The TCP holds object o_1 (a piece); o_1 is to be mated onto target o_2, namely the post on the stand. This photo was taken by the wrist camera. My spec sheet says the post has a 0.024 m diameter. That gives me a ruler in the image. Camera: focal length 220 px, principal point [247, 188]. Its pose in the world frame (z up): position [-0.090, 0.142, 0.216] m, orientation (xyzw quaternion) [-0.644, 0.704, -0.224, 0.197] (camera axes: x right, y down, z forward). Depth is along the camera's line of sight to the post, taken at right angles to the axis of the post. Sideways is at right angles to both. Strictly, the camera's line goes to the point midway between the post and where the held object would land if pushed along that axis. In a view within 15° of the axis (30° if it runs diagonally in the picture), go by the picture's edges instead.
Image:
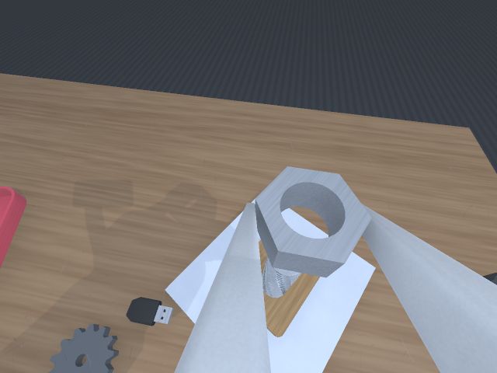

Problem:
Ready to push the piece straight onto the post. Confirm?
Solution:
Yes. It's lined up and straight, so slide it straight on.
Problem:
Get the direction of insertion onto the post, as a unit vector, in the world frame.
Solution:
[0.00, 0.00, -1.00]
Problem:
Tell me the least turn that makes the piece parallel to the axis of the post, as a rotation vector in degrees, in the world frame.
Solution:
[0, 0, 0]
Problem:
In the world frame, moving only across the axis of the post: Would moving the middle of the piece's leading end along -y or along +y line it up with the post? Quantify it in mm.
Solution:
0 mm
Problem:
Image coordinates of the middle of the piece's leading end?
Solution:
[301, 230]
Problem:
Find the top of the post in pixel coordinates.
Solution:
[288, 255]
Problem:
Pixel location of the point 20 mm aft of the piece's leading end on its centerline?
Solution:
[311, 208]
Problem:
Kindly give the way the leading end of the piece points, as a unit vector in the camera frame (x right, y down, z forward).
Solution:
[-0.01, 0.57, 0.82]
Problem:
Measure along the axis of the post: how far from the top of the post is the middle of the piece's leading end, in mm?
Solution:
37 mm
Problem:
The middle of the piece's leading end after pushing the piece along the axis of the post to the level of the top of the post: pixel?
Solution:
[288, 255]
